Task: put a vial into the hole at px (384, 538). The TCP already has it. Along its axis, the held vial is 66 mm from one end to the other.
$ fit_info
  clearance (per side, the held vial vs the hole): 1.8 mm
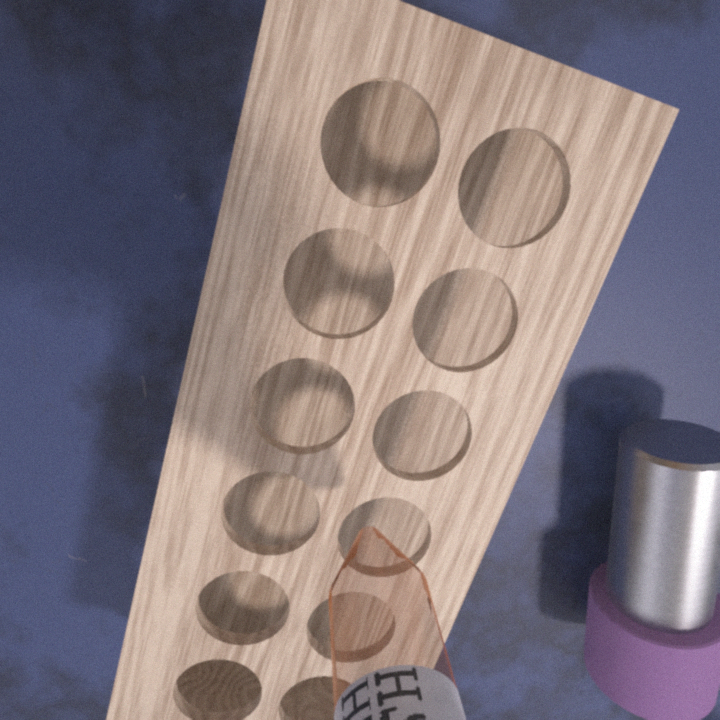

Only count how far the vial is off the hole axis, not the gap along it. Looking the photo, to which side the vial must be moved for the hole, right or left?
Right
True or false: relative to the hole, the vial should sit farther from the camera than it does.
True
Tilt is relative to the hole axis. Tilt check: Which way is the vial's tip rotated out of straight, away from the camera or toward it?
The tip is rotated 3° toward the camera.
